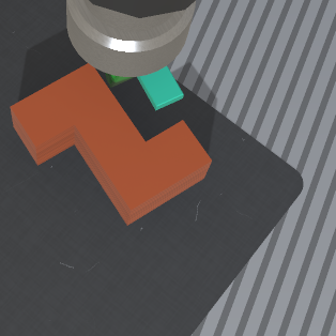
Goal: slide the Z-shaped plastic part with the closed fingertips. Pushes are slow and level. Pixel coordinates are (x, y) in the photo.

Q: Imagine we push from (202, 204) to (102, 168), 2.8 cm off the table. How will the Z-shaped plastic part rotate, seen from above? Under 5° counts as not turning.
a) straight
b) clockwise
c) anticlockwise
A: b

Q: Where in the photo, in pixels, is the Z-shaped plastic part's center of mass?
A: (108, 143)
